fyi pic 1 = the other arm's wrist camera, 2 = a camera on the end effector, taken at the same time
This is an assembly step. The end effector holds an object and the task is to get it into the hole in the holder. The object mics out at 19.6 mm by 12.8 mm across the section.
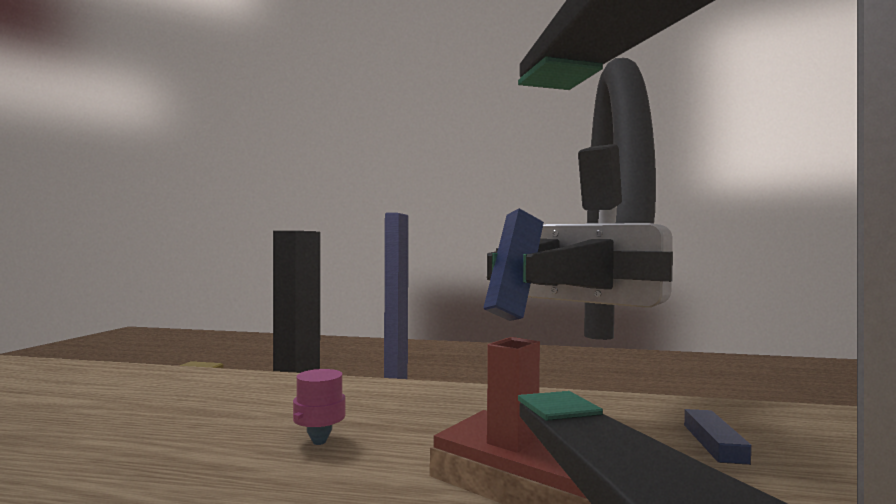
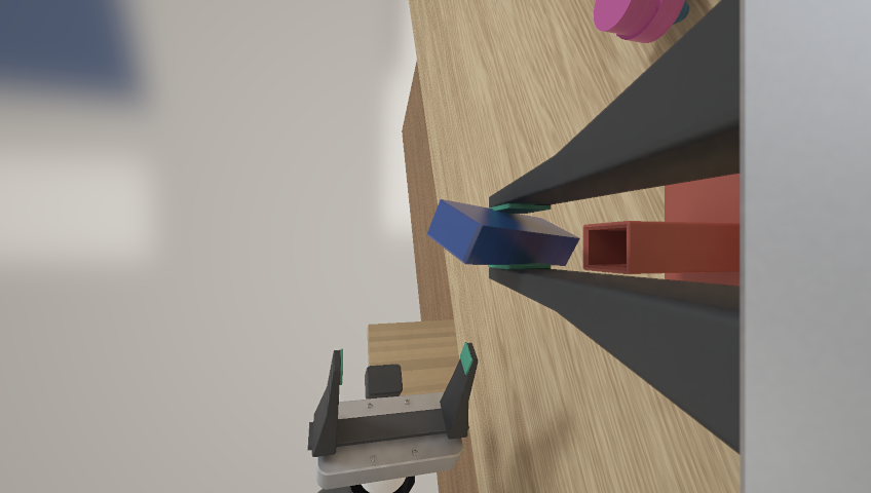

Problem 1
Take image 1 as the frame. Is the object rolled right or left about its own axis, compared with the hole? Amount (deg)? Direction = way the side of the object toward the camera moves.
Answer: left, 27 degrees
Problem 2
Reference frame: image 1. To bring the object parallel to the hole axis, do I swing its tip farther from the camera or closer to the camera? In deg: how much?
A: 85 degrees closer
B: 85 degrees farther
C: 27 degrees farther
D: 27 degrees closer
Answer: C
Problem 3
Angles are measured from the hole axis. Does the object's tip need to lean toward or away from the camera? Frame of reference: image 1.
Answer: It needs to lean away from the camera.
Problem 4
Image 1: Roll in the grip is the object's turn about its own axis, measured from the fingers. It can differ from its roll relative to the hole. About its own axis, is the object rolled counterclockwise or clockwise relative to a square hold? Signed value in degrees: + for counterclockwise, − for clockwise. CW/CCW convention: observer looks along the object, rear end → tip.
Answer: -28
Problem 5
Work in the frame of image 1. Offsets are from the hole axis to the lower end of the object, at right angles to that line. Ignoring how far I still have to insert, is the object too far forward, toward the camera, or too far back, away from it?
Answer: It's too far forward.
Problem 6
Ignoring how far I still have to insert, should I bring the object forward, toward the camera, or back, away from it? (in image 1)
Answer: I should bring it back.
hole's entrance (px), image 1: [514, 342]
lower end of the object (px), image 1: [502, 314]
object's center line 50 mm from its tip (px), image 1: [520, 237]
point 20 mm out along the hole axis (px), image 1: [514, 308]
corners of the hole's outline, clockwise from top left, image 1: [492, 343], [511, 337], [535, 341], [516, 347]
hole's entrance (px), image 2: [603, 247]
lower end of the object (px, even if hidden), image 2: [554, 241]
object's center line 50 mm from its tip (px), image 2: [481, 233]
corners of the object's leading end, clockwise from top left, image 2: [543, 221], [578, 239], [565, 262], [533, 243]
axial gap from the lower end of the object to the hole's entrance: 17 mm
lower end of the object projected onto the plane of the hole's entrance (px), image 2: [588, 241]
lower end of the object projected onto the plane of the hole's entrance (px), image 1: [502, 344]
